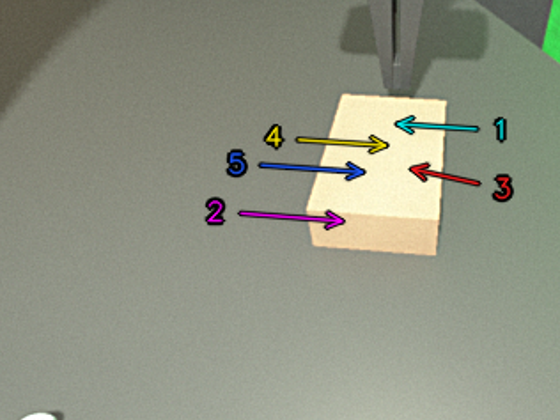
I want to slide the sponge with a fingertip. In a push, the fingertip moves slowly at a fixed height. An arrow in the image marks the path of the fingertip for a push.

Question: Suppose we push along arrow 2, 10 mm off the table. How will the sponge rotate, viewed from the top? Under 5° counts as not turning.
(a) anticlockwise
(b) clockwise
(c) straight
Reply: a
